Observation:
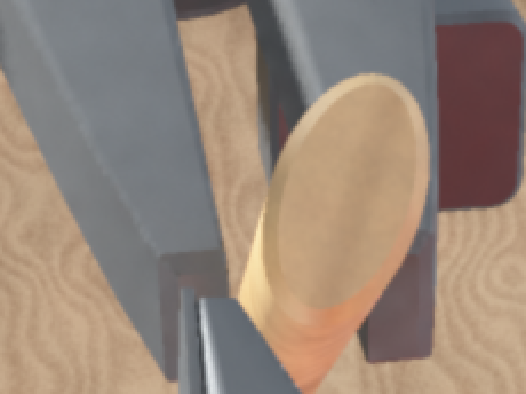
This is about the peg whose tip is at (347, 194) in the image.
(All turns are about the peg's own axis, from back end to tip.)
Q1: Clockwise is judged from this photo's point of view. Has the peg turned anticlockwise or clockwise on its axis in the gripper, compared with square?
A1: Clockwise
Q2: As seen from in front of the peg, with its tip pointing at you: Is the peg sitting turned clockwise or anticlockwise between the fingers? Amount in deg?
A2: Clockwise, 25°
